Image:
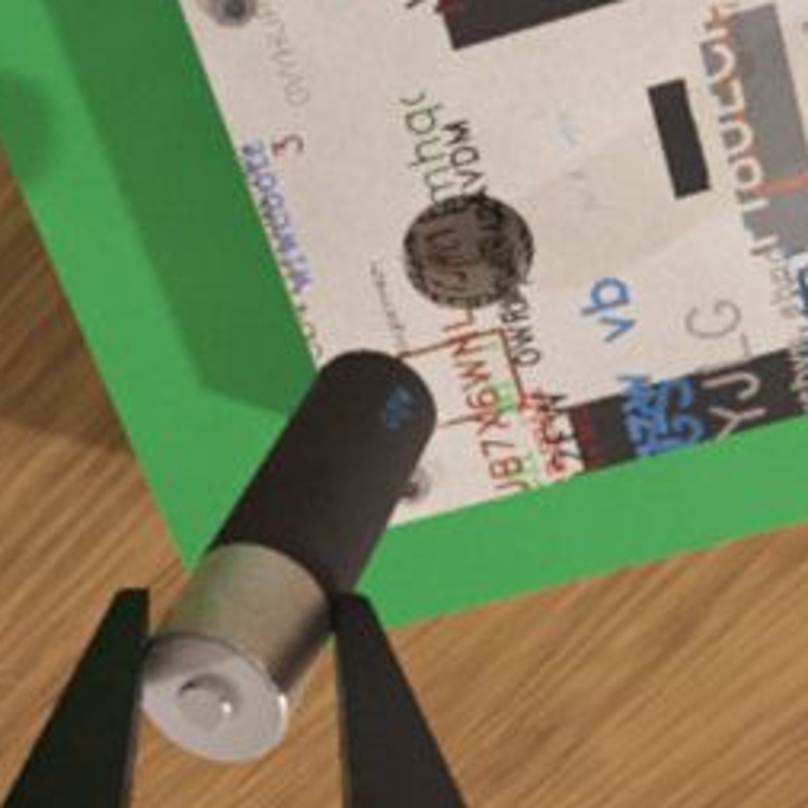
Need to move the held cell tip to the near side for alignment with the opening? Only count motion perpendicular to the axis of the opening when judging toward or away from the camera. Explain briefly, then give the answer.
Tip at x=375, y=404, opening at x=467, y=252
Gap along the axis ≈ 14.4 mm
Pushed straight in, it lands at x=370, y=335
Its miss has a component of 70.1 px to the far side
Scale that way ≈ 7.52 px/mm
Offset = 70.1 / 7.52 = 9.3 mm
So: Yes

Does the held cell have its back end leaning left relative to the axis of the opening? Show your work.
Tip at x=375, y=404
50 mm back along its center line: x=207, y=699
If it were straight, that would be at x=401, y=724
The difference has a component of 190.3 px left
At about 11.49 px/mm, that's 190.3 / 11.49 = 16.6 mm
Its back end leans asin(16.6 / 50) = 19° that way, so its tip points right
So: Yes
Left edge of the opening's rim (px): x=401, y=261
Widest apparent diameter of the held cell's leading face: 131 px
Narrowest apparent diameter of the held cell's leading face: 105 px
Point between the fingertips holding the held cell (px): x=242, y=610
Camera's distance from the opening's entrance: 21.9 cm
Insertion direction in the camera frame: [0.00, -0.44, 0.90]
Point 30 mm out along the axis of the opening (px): x=494, y=397
